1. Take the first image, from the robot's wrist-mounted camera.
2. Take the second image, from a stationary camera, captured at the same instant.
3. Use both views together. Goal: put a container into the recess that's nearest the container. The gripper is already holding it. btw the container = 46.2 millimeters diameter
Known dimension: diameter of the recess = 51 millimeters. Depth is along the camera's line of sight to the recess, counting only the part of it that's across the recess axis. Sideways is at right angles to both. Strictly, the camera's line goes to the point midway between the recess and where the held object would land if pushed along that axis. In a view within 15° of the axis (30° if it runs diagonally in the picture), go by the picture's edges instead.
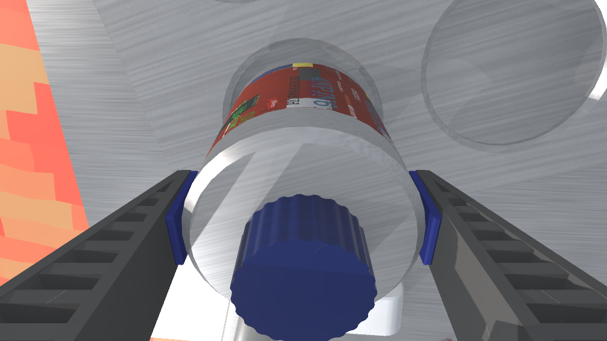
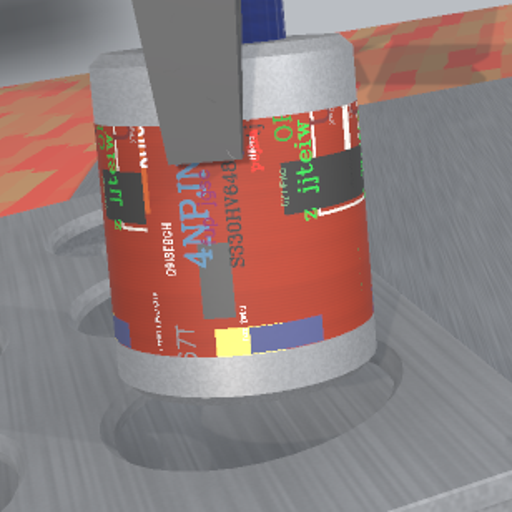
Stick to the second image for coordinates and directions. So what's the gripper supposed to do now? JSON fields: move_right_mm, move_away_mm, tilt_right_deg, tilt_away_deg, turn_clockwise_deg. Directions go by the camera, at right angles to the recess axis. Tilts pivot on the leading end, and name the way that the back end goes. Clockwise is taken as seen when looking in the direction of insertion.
{"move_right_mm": -0.5, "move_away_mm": -1.3, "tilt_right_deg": -7, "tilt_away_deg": -6, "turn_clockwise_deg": 0}
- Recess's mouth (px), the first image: (301, 124)
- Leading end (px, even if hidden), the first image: (303, 128)
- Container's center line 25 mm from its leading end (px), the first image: (303, 164)
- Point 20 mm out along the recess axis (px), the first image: (292, 142)
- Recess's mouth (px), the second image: (251, 392)
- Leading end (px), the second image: (248, 366)
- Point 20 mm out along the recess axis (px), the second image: (229, 288)
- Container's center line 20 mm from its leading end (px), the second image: (239, 256)
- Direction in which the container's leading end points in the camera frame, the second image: [0.08, 0.99, 0.09]
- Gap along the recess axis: 4.5 mm
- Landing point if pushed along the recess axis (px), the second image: (253, 389)
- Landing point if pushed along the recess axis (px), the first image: (305, 125)
